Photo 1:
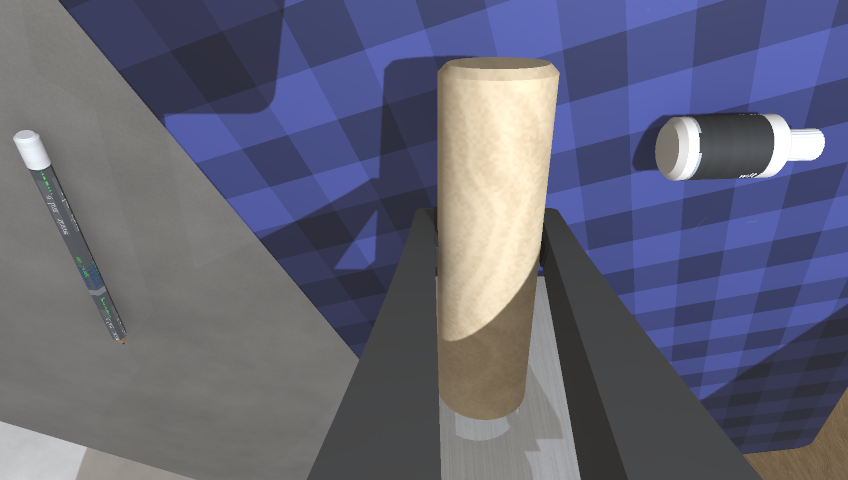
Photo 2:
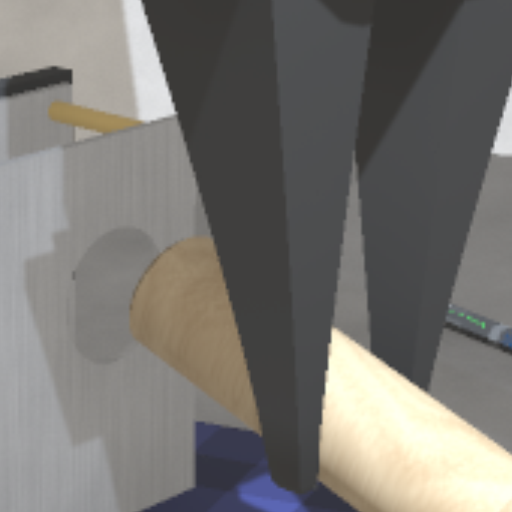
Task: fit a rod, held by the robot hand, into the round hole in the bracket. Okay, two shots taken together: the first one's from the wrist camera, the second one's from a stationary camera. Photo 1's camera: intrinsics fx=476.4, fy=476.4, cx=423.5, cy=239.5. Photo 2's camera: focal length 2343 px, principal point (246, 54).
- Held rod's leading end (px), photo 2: (168, 285)
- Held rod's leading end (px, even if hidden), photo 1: (480, 390)
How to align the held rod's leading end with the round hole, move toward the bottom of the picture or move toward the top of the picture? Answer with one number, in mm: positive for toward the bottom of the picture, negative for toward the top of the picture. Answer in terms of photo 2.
5.5
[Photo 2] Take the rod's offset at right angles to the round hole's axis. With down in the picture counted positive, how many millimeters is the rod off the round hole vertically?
-5.5 mm
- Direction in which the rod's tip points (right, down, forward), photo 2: [-0.71, -0.46, 0.52]
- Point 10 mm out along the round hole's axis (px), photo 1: (477, 382)
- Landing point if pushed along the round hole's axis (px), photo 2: (116, 269)
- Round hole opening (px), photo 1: (475, 395)
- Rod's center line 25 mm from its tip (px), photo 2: (250, 345)
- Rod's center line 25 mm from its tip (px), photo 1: (483, 327)
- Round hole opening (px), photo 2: (116, 295)
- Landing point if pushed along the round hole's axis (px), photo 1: (476, 412)
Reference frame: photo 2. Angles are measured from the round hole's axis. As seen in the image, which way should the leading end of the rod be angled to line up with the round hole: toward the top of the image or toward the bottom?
bottom
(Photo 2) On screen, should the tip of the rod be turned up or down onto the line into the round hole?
down
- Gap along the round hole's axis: 16.0 mm
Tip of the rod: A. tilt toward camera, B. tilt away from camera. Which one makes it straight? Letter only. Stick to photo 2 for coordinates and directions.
B
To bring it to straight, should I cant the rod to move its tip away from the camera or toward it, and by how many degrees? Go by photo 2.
Tip away from the camera, 9°
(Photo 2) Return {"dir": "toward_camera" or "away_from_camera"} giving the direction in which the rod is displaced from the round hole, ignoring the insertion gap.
{"dir": "toward_camera"}
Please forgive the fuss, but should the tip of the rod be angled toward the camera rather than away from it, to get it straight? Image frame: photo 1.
No
